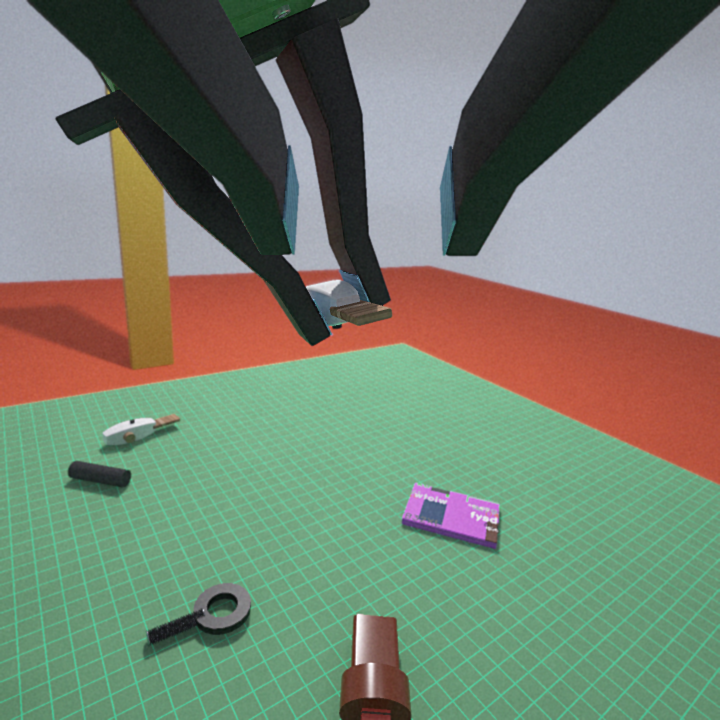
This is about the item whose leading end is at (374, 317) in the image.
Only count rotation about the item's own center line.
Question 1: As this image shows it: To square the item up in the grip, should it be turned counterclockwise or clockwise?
counterclockwise
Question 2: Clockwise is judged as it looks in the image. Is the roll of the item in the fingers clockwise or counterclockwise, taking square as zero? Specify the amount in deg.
clockwise, 17°
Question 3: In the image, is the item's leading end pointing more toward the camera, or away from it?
toward
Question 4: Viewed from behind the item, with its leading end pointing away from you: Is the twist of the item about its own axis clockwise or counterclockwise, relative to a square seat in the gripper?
counterclockwise
